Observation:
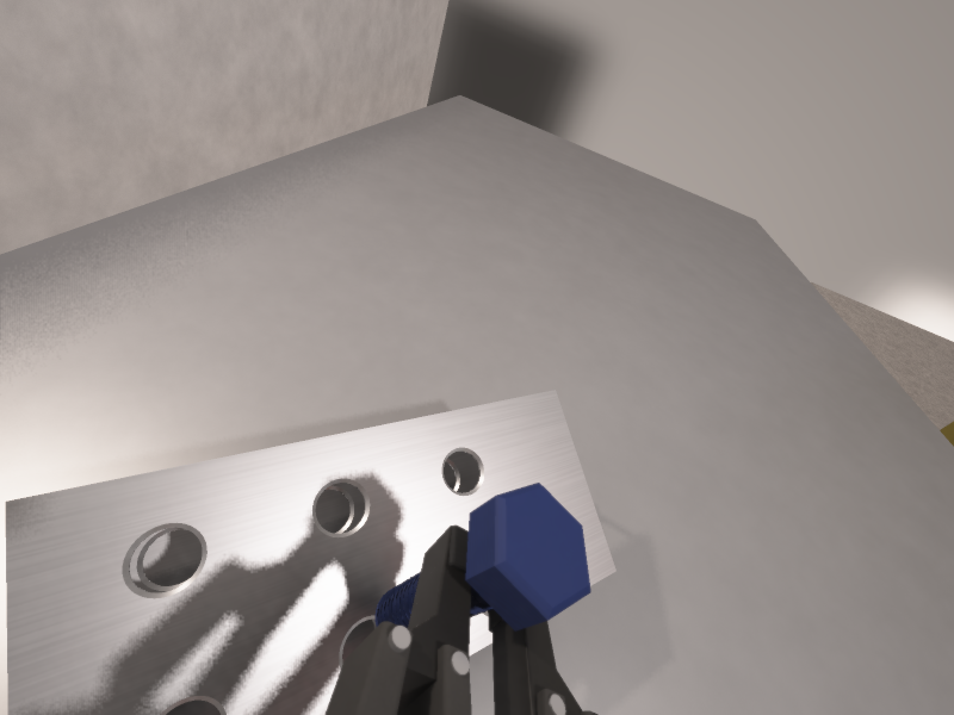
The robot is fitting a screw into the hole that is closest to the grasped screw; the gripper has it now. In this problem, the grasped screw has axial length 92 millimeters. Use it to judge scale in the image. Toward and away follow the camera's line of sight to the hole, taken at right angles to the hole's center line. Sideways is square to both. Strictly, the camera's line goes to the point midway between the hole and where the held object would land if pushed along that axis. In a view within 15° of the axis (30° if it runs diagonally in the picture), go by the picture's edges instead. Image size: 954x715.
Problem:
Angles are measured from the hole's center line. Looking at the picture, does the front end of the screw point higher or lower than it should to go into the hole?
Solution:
lower
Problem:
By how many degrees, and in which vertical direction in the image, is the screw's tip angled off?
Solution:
18° down
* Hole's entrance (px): (370, 650)
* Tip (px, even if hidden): (397, 615)
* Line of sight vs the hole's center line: 19°
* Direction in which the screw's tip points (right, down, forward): [-0.55, 0.58, 0.60]
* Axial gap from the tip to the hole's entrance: 16.4 mm
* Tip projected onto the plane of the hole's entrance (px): (385, 610)
